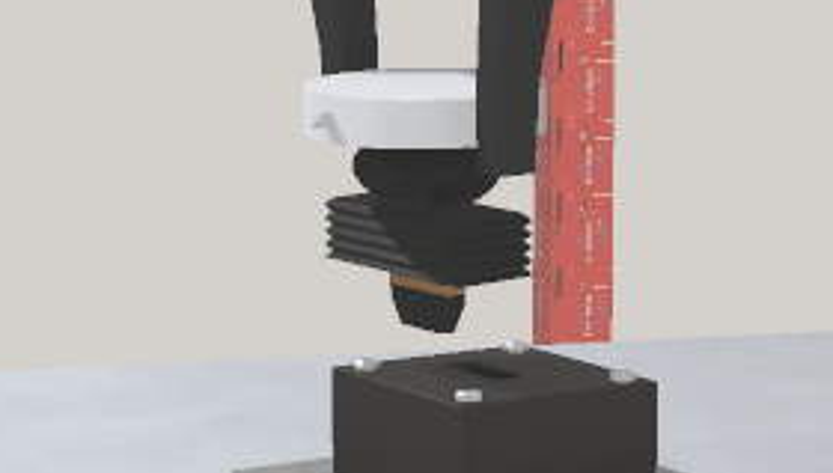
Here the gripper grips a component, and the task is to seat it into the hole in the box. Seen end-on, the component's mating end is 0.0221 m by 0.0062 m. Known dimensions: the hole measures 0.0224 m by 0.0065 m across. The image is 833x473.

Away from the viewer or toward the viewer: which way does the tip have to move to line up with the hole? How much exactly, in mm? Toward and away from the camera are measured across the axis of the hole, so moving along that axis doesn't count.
Can't tell exactly from this view: somewhere between 2.0 mm toward and 12.0 mm away. I'd look again from closer, or from another side.
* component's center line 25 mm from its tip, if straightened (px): (428, 215)

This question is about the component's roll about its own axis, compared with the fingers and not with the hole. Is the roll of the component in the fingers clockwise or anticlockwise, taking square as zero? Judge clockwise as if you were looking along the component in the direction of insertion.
anticlockwise

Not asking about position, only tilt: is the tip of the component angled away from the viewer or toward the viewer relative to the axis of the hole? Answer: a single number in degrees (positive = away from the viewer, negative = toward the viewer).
2

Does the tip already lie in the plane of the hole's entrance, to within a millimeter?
no
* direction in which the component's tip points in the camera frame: [0.01, 0.99, 0.16]

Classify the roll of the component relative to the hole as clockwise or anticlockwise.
anticlockwise

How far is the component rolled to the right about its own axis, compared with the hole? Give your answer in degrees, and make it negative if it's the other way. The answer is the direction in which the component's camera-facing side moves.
6
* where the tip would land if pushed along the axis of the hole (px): (427, 375)
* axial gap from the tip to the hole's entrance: 10.8 mm
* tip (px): (427, 327)
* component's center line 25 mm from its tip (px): (426, 215)
